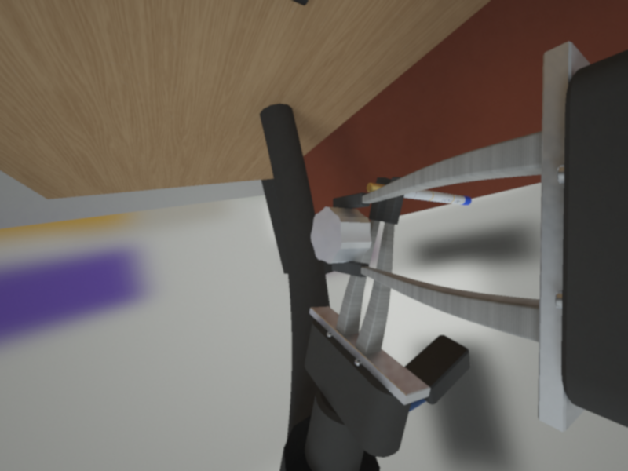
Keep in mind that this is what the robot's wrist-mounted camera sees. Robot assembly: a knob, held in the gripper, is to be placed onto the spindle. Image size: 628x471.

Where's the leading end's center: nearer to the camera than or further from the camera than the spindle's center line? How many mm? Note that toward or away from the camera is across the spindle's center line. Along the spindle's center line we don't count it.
10.2 mm further
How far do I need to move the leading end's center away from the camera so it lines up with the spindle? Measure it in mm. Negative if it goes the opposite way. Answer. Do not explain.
-10.2
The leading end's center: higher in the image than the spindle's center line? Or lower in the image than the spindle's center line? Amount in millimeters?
32.1 mm lower
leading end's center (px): [353, 235]
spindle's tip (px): [369, 187]
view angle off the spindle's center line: 48 deg
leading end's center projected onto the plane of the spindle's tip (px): [354, 235]
